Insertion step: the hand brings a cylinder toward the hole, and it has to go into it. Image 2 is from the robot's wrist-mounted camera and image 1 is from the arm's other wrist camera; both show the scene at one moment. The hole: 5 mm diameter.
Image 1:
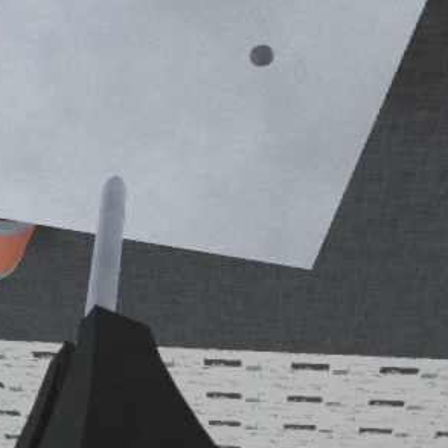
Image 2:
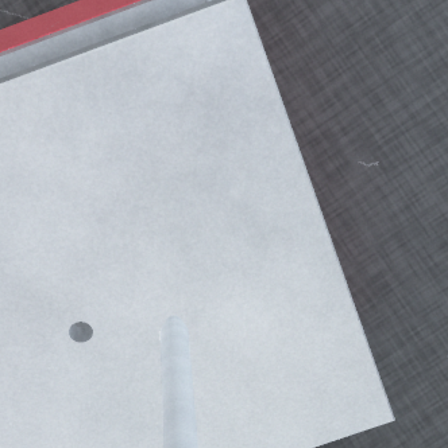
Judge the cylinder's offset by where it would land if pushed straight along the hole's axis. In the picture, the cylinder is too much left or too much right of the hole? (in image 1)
Too much left
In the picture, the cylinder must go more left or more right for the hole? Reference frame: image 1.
More right
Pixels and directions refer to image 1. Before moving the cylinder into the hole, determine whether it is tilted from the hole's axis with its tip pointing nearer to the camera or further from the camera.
further
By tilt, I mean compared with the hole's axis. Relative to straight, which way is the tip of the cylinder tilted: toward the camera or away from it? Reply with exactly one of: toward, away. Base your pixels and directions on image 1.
away
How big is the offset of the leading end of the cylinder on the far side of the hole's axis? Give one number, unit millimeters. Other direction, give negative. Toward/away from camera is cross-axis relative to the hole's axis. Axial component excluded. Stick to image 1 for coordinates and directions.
8
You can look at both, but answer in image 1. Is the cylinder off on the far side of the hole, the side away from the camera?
Yes
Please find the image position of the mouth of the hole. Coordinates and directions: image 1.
(261, 55)
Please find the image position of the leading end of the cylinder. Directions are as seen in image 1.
(115, 181)
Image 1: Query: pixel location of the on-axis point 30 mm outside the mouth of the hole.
(271, 143)
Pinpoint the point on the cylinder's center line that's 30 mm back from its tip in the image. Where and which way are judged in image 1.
(102, 295)
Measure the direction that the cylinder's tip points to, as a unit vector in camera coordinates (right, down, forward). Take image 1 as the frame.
[0.00, -0.63, 0.78]
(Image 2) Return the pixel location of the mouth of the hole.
(80, 332)
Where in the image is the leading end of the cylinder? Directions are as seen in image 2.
(173, 322)
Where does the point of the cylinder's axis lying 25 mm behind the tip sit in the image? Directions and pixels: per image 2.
(180, 435)
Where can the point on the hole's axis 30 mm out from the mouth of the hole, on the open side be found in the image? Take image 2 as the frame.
(63, 436)
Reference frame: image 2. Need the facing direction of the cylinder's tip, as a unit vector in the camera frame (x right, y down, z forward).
[-0.08, -0.32, 0.94]
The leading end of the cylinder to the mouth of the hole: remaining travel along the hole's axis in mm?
30 mm
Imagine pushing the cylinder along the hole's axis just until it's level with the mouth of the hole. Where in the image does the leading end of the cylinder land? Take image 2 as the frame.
(171, 233)
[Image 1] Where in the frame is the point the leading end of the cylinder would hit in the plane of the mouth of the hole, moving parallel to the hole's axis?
(125, 91)
